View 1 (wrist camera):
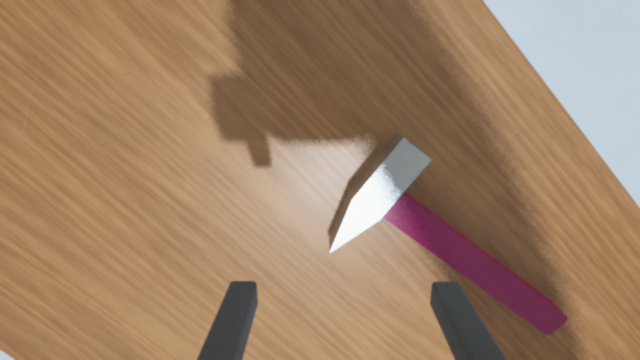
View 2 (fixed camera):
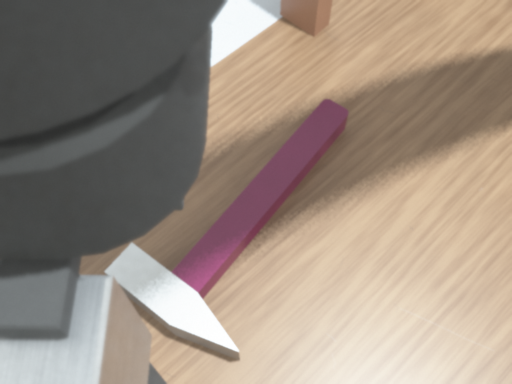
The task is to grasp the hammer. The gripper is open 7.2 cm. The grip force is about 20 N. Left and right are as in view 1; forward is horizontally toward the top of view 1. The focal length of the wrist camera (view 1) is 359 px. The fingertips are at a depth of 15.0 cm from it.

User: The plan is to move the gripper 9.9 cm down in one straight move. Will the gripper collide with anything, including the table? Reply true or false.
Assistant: true

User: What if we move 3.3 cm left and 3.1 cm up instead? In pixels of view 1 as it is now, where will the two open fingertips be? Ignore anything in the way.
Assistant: [144, 347] and [358, 348]

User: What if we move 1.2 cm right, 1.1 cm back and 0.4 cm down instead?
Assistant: [286, 309] and [452, 310]
